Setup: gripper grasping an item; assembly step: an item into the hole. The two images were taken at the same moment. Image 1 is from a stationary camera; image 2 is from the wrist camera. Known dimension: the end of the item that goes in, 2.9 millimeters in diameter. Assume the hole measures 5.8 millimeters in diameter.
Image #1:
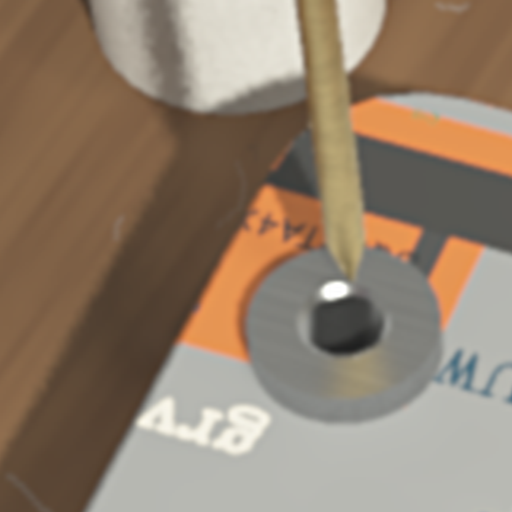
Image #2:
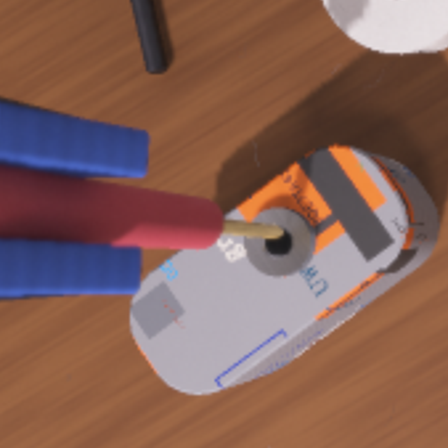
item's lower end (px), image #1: (350, 278)
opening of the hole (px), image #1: (344, 320)
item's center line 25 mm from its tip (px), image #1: (319, 31)
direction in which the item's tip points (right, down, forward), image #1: [0.05, 0.57, 0.82]
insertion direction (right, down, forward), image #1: [0.03, 0.55, 0.84]
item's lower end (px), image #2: (283, 232)
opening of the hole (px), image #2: (277, 242)
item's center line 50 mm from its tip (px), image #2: (139, 217)
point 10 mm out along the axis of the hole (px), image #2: (255, 242)
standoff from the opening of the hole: 1.5 mm
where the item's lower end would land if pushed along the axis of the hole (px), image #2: (286, 232)
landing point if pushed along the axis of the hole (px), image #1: (352, 292)
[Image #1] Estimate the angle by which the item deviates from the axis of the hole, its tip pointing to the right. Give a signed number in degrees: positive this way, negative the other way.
1
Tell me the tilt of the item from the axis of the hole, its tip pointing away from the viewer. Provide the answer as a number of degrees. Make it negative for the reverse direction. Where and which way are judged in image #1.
-2
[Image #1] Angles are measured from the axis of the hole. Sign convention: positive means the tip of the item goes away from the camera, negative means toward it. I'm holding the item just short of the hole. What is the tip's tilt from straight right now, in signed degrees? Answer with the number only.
-2
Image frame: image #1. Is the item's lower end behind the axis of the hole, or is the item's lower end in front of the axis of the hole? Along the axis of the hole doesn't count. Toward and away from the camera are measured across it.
behind
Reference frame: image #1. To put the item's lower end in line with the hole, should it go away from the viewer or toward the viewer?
toward
